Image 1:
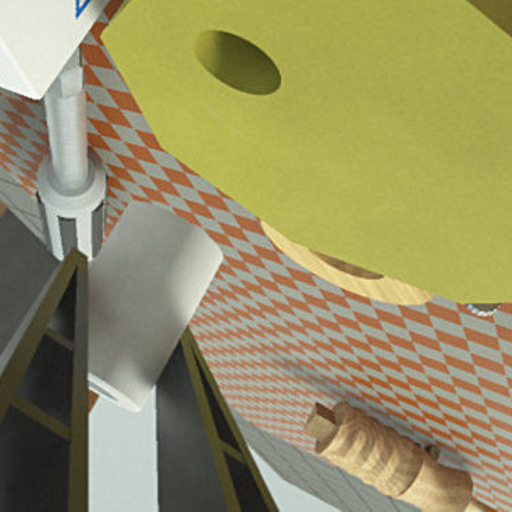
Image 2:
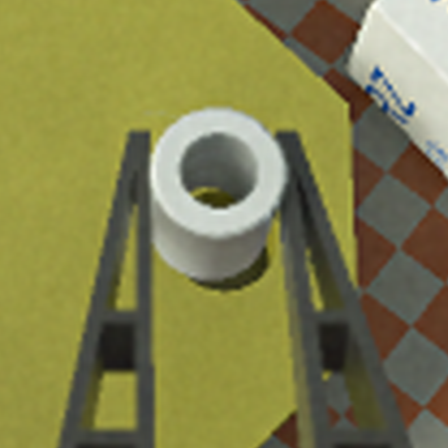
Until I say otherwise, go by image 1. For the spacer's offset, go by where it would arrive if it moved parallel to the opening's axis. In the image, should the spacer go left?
Yes

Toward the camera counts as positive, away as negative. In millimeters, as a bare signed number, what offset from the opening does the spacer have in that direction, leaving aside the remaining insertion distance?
3.8
